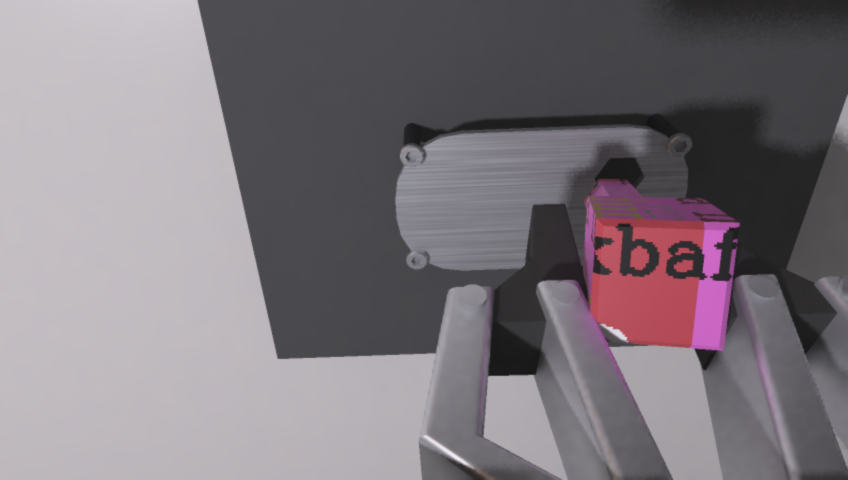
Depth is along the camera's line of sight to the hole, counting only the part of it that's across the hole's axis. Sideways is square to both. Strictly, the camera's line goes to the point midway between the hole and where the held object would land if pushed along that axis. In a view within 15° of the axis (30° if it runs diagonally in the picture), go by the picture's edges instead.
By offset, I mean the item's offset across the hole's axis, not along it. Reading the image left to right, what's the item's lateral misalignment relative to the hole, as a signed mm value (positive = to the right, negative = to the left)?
-5.4 mm
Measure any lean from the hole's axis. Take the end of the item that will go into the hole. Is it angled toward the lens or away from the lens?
Away from the lens
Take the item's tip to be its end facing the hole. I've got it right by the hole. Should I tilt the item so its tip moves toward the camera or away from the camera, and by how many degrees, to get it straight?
Tip toward the camera, 21°
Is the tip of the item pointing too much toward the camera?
No
